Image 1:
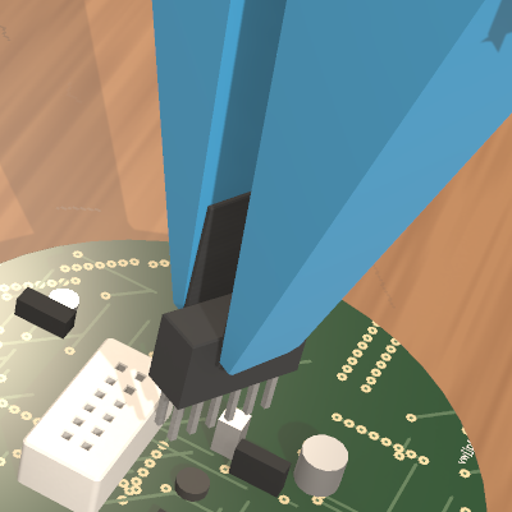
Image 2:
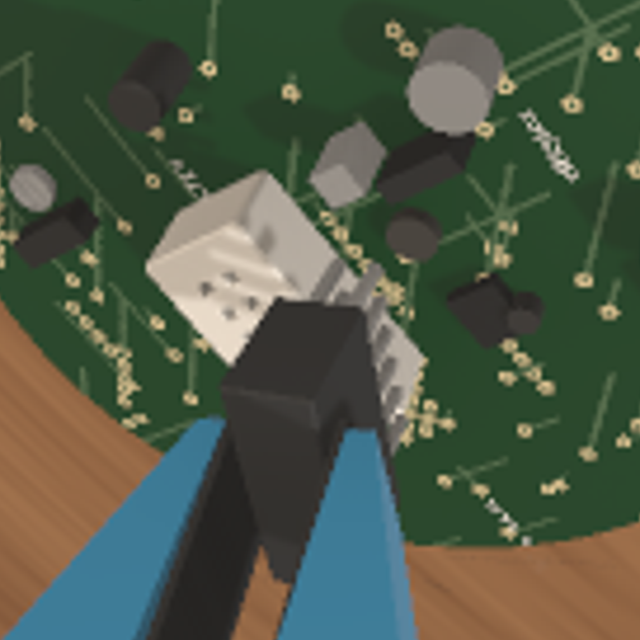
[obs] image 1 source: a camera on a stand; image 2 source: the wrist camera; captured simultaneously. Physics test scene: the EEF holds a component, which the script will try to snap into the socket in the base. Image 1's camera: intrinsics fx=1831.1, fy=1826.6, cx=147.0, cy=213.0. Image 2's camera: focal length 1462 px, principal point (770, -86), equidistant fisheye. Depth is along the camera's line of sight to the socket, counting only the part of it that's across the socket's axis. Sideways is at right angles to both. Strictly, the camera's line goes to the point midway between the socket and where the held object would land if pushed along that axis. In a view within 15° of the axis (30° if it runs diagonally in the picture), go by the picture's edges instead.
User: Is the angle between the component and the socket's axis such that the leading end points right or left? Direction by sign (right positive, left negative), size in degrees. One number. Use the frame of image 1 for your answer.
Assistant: 0
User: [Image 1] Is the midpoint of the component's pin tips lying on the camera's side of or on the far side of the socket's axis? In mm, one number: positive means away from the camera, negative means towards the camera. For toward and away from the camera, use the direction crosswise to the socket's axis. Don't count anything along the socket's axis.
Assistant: -4.3
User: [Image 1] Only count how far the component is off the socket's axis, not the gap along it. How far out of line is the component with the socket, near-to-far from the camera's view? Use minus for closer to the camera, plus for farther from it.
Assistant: -4.3 mm
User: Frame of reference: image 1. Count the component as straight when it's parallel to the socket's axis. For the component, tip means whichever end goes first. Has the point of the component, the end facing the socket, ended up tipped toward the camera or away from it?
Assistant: Toward the camera
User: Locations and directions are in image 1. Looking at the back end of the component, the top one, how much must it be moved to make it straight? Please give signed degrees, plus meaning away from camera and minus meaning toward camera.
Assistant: -5°
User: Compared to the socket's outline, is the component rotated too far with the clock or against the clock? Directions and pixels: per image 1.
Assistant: with
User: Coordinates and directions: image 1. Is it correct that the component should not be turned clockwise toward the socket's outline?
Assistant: Yes
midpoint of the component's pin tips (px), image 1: (212, 414)
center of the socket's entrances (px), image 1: (104, 405)
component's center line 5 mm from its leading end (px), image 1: (218, 390)
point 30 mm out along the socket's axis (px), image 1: (132, 269)
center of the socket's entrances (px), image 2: (273, 346)
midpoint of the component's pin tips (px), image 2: (371, 343)
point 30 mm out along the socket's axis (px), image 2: (173, 566)
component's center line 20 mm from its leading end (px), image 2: (294, 490)
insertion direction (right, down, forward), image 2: [0.04, -0.42, 0.91]
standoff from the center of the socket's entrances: 8.5 mm
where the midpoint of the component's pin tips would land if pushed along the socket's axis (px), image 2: (394, 285)
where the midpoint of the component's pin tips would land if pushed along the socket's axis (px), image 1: (203, 450)
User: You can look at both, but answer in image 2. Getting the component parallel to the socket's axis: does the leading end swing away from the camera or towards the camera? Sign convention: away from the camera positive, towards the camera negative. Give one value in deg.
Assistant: -1
